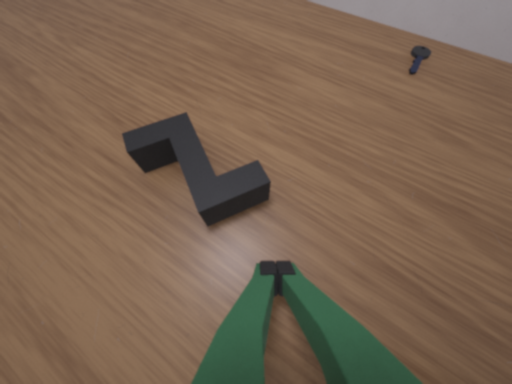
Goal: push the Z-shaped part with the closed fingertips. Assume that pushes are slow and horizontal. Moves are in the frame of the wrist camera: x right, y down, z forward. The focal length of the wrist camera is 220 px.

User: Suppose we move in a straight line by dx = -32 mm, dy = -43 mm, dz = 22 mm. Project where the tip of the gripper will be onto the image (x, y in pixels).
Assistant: (224, 193)

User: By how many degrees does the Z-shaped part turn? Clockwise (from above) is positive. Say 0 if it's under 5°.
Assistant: 0

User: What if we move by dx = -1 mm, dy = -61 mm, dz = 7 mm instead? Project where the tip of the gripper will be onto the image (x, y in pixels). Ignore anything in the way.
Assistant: (271, 163)
